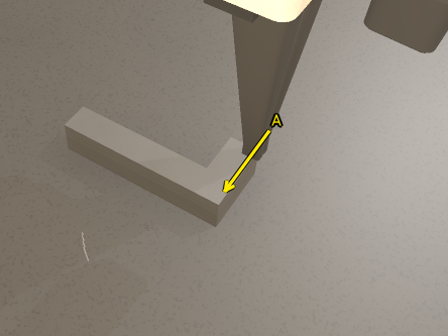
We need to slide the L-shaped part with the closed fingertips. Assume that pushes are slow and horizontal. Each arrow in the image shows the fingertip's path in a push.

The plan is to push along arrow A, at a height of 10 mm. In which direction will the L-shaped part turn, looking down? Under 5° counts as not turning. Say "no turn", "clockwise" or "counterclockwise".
clockwise

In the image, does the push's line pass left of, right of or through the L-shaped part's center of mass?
Right of it
